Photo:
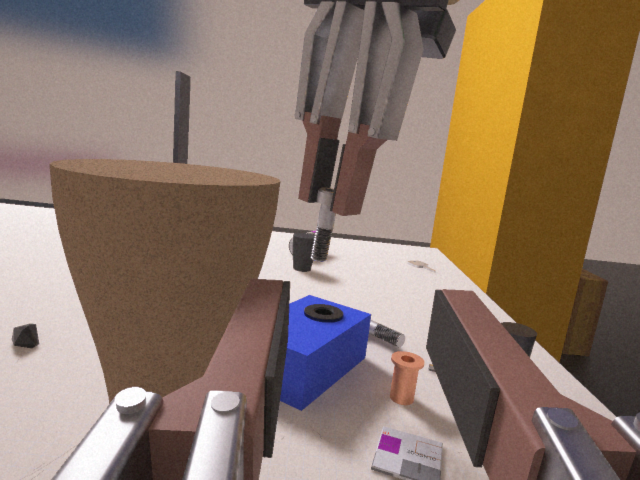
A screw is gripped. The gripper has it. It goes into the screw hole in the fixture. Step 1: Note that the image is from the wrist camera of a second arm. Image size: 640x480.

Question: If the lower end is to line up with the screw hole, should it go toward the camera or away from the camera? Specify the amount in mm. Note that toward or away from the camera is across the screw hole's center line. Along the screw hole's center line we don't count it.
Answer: 1 mm away

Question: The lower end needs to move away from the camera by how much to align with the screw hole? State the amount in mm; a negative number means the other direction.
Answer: 1

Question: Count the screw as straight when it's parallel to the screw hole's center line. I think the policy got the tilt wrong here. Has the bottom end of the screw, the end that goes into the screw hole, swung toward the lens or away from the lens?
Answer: away

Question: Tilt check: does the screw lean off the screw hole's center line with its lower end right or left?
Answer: Left

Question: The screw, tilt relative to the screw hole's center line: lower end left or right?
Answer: Left
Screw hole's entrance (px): [323, 311]
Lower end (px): [318, 258]
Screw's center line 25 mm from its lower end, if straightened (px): [322, 224]
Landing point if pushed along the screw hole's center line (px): [313, 310]
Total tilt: 6.7 degrees
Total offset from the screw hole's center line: 8 mm
